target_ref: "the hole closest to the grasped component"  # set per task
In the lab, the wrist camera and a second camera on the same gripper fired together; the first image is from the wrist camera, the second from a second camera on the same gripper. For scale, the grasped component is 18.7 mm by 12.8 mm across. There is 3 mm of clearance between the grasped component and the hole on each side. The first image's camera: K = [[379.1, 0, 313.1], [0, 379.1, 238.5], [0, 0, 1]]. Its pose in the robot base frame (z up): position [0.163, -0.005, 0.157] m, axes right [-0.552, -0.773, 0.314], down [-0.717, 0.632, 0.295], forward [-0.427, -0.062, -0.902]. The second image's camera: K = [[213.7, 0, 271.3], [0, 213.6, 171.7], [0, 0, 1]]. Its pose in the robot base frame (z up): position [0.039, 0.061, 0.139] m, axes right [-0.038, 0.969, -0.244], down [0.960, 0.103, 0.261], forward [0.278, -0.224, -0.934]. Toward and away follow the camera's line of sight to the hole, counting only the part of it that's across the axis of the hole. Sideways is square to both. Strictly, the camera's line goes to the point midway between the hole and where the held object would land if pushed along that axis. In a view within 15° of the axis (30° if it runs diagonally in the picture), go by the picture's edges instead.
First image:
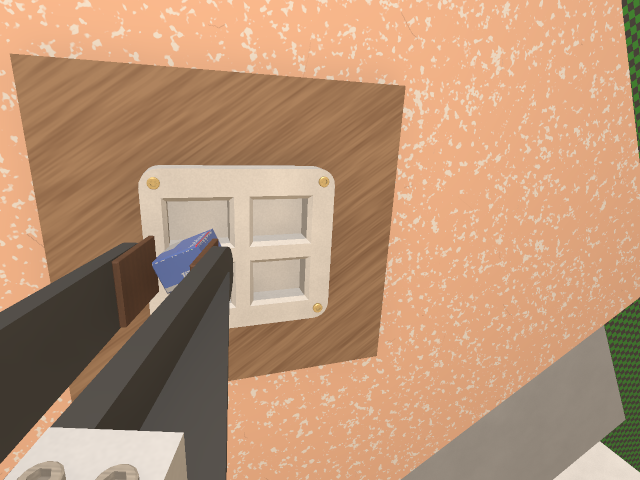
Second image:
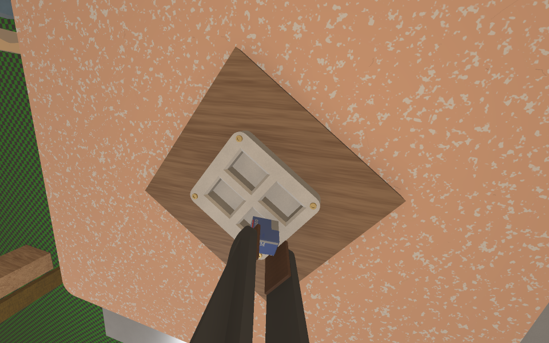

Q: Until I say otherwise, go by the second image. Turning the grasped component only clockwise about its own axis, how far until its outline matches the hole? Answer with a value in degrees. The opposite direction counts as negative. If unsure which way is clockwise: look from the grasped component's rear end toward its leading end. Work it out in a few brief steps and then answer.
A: Across its leading end, its midline runs from (251, 222) to (275, 227)
Matched to the hole, that would run from (254, 218) to (272, 230)
So it's rolled about 24° counterclockwise
Answer: 24

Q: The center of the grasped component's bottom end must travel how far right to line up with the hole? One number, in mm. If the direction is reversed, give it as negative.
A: -2.8

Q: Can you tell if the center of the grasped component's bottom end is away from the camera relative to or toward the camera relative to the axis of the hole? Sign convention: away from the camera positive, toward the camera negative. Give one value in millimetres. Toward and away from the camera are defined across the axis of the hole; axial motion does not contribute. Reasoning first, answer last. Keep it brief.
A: The second image: leading end at (263, 224), hole at (257, 228)
The first image: leading end at (199, 250), hole at (199, 224)
Let g be the gap along the axis, d the offset away from the second image's camera, and s the offset to the right in the second image
s ≈ 2.8 mm
In the second image it looks -4.3 mm out along the axis: 0.57 g + 0.82 d - 0.01 s = -4.3
In the first image it looks 10.4 mm out along the axis: 0.26 g - 0.96 d + 0.11 s = 10.4
Solving: g = 5.5 mm, d = -9.0 mm
Answer: -9.0

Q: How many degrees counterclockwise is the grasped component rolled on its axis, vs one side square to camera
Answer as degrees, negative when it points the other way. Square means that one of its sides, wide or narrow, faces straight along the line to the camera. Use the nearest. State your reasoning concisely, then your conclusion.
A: Across its leading end, its midline runs from (251, 222) to (275, 227)
Square to the camera, that would run from (251, 224) to (275, 225)
So it's rolled about 12° clockwise
Answer: -12

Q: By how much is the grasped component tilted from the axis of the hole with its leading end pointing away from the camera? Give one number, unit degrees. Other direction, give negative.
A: -4

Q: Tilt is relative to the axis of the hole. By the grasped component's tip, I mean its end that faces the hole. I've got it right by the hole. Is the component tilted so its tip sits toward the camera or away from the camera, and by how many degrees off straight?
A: Tip toward the camera, 4°

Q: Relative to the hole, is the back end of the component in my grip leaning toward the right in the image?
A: Yes

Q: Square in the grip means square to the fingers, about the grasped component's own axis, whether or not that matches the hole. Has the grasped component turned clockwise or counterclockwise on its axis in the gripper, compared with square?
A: counterclockwise

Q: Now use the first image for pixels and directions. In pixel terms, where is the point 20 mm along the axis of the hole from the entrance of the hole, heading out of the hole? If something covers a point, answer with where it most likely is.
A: (202, 238)

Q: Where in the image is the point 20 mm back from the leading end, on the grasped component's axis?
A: (182, 269)

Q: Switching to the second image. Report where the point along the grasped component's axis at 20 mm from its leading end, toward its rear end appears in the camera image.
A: (262, 245)

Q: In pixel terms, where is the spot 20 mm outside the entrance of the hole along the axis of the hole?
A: (248, 242)

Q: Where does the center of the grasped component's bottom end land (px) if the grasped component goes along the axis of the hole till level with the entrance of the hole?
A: (265, 221)

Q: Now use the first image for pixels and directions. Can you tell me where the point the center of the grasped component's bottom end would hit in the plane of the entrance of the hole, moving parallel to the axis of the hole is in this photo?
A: (198, 246)

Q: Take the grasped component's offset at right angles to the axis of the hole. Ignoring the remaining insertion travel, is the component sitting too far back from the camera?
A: Yes.

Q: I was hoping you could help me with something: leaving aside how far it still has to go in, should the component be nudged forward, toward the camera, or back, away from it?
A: forward
